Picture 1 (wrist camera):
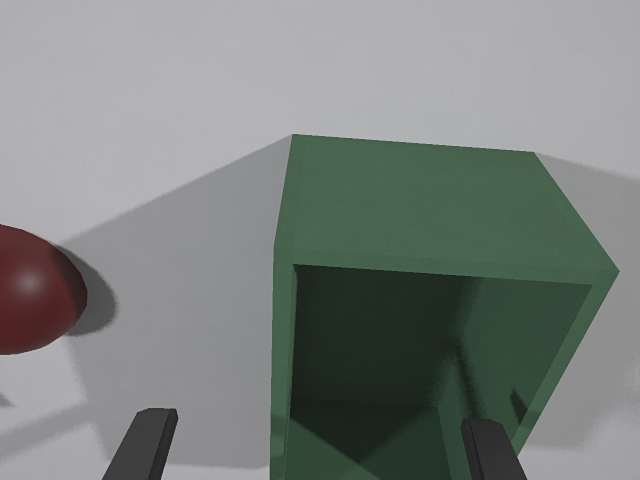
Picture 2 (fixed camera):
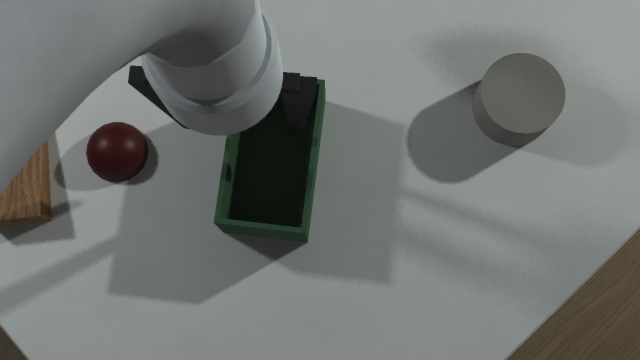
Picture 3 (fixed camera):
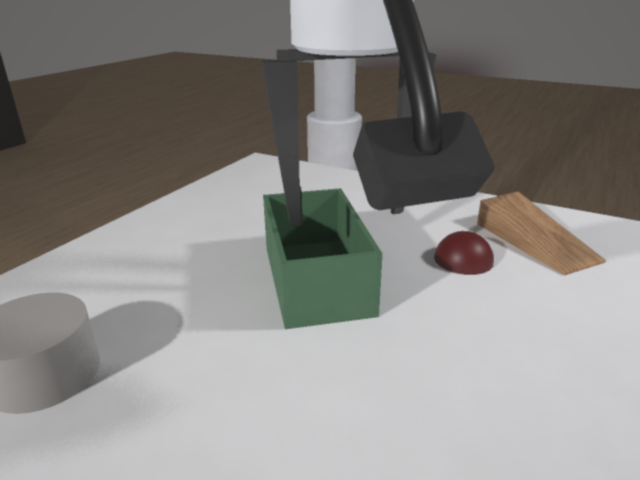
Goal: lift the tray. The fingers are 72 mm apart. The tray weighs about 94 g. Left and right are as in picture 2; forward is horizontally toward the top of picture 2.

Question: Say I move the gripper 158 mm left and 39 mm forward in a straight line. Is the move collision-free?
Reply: Yes
